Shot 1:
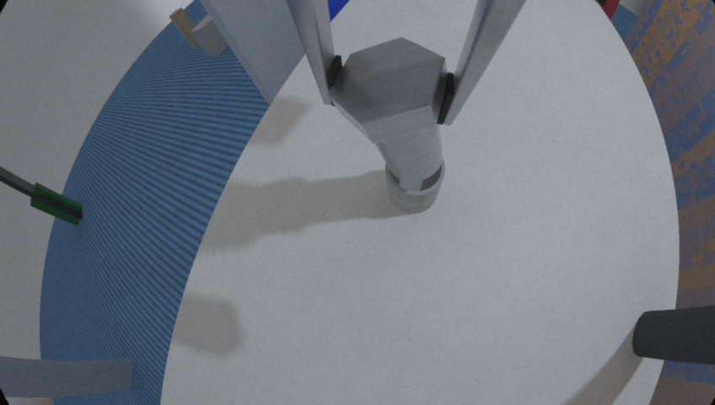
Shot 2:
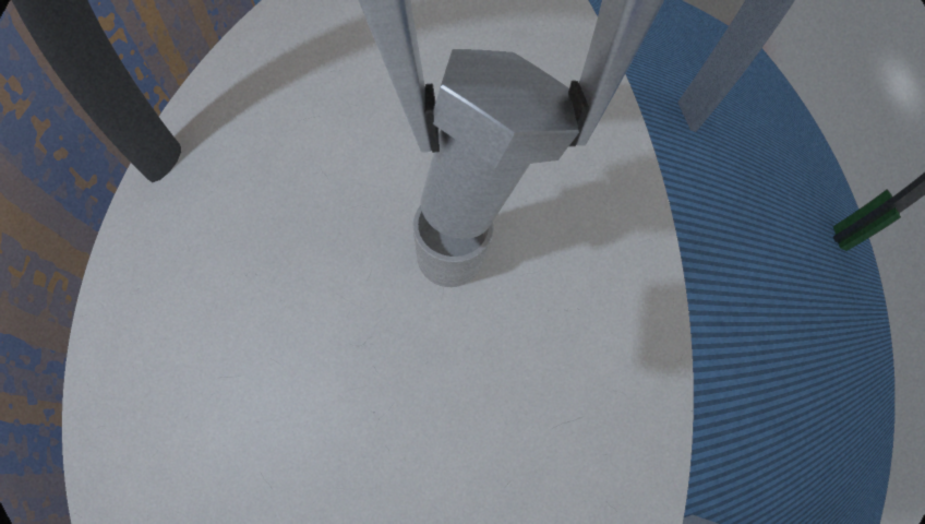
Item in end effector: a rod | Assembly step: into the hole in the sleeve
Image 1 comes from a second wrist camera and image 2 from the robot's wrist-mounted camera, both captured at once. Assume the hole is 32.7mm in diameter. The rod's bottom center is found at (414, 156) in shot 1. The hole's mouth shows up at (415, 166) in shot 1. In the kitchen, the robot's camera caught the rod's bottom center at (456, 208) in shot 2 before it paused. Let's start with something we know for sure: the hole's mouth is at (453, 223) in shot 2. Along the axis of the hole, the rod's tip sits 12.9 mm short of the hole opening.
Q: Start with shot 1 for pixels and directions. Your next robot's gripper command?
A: Tilt the rod's back end 11.0° to the right and 2.4° further from the camera, pivoting on its bottom. Move the rod 0.0009 m to the right and 0.0006 m further from the camera. Then push it straight in.
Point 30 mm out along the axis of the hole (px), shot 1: (417, 139)
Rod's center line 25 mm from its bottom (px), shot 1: (406, 132)
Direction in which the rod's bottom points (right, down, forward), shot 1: [0.34, 0.31, 0.89]
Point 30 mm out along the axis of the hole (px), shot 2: (457, 186)
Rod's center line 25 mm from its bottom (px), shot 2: (473, 170)
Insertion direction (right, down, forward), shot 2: [-0.08, 0.37, 0.92]
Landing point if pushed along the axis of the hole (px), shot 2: (455, 222)
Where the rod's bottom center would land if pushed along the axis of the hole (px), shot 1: (413, 167)
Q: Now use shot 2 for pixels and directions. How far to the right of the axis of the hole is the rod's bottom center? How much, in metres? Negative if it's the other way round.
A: 0.0007
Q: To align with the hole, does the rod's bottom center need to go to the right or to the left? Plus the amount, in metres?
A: 0.0007 m left
